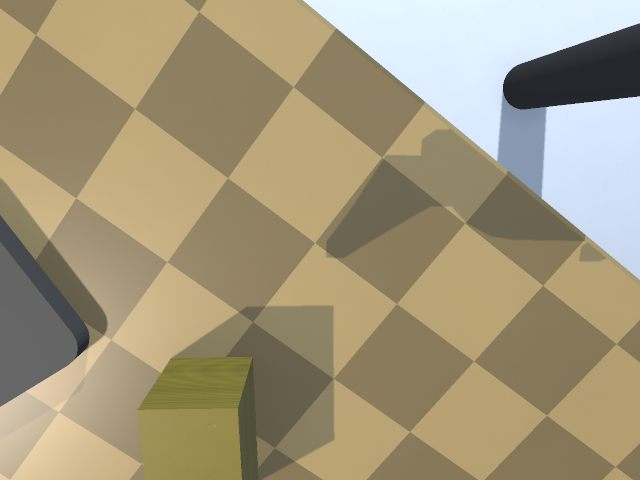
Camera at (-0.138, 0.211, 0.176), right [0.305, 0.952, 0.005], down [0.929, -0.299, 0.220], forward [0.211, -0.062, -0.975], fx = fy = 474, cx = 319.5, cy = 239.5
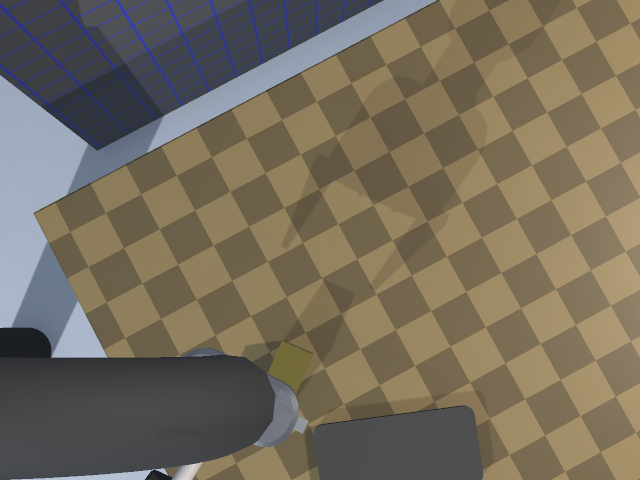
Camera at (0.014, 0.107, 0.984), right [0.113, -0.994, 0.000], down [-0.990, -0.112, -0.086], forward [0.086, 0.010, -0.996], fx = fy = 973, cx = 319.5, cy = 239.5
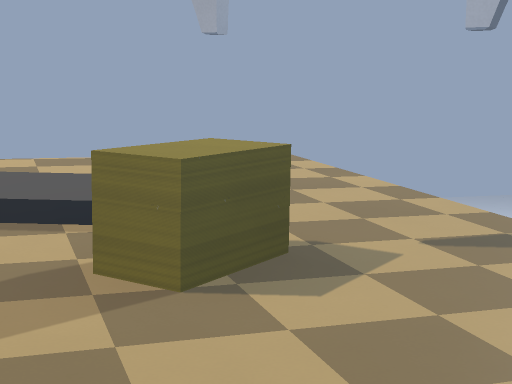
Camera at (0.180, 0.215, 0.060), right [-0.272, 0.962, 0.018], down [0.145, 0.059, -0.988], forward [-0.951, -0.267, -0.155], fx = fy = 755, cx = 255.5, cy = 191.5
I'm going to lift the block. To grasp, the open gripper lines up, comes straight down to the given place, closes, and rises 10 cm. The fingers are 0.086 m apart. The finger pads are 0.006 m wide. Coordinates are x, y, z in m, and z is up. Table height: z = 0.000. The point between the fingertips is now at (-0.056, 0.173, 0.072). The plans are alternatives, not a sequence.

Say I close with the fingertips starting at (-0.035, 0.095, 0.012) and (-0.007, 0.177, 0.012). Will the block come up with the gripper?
Yes

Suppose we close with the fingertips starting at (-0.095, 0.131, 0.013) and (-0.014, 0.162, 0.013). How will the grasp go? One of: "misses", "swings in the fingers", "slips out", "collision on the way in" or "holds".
slips out

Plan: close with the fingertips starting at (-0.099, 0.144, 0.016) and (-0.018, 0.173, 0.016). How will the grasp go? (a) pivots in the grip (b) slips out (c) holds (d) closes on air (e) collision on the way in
b

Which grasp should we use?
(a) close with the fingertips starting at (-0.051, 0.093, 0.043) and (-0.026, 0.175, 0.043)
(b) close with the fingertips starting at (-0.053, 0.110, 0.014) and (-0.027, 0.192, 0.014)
(b)

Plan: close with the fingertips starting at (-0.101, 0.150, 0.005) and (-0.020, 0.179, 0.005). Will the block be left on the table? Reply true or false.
true

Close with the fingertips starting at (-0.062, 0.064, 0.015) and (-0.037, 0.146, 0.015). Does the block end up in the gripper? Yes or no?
No

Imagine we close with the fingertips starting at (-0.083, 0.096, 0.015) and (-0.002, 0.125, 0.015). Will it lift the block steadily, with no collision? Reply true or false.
false

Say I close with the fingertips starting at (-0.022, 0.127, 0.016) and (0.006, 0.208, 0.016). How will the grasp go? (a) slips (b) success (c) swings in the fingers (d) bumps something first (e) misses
d

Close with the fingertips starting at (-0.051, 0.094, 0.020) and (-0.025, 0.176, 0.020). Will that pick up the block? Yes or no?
Yes
